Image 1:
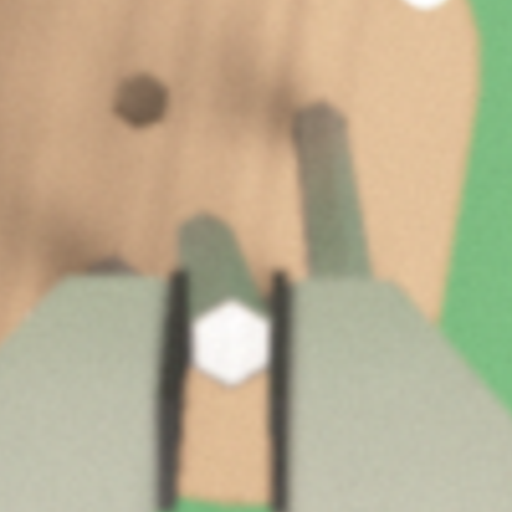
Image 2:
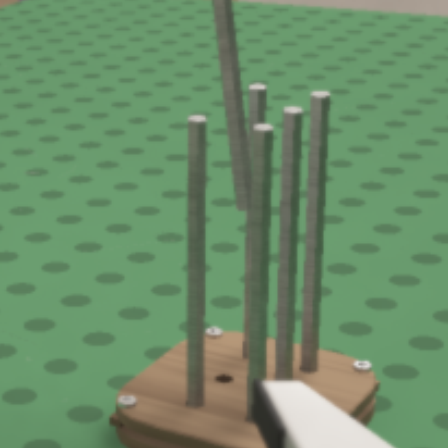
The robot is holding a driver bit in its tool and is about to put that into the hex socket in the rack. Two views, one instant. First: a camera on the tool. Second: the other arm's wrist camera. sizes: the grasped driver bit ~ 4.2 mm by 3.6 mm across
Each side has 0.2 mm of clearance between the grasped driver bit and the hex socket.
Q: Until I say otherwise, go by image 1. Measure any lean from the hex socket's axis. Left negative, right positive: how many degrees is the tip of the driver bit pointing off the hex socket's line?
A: -2°

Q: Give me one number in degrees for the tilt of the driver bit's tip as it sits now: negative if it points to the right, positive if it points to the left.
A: +2°

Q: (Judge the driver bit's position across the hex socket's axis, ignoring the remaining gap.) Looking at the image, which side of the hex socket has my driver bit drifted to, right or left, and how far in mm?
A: Right, 5.0 mm

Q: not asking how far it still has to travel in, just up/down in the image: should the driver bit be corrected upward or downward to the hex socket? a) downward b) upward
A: b

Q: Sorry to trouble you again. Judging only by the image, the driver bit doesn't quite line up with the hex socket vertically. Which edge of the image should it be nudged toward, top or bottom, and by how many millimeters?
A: Top, 2.6 mm

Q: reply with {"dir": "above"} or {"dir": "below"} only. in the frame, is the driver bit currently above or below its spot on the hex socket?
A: {"dir": "below"}

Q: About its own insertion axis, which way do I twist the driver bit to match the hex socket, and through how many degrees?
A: Clockwise, through 9 degrees.

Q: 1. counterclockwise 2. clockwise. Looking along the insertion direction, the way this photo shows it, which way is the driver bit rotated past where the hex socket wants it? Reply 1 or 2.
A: 1

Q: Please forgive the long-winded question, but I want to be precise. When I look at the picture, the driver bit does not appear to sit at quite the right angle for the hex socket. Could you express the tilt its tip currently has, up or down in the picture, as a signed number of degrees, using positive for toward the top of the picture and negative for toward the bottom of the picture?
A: -8°

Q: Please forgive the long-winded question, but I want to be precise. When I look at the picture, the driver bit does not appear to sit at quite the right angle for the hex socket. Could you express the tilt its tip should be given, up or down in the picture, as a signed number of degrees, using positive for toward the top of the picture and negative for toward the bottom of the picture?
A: +8°

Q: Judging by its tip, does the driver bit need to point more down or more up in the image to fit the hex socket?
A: up
